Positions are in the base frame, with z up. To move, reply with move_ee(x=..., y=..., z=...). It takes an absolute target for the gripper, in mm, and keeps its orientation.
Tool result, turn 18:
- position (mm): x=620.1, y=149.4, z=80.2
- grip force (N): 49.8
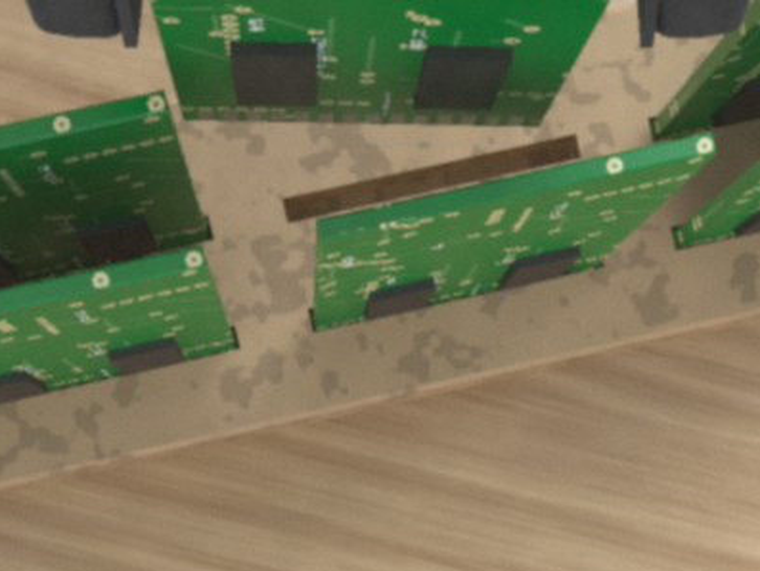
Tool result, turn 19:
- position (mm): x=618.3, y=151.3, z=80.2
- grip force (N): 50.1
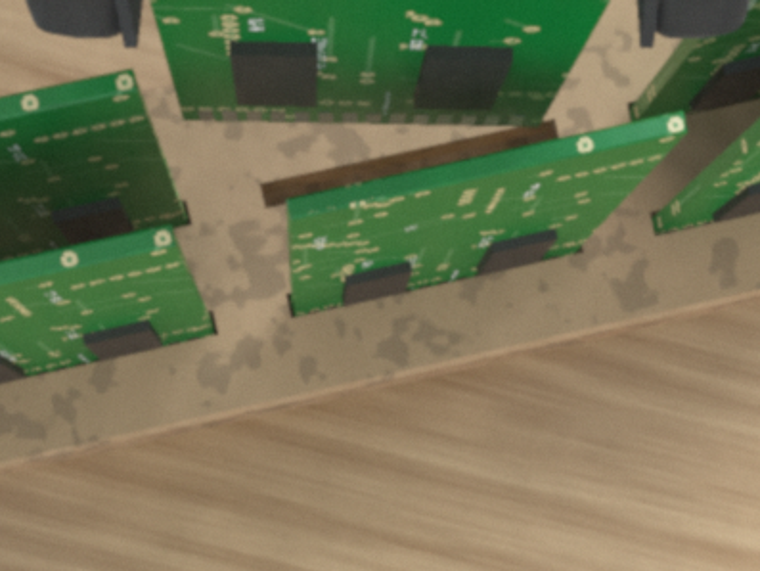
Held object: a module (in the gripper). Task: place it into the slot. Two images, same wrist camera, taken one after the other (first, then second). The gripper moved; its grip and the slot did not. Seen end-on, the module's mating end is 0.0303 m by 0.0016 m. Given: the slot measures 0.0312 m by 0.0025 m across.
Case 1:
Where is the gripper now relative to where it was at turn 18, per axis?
x=-1.8, y=1.9, z=0.0
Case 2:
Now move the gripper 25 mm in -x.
move_ee(x=593.3, y=151.3, z=80.2)
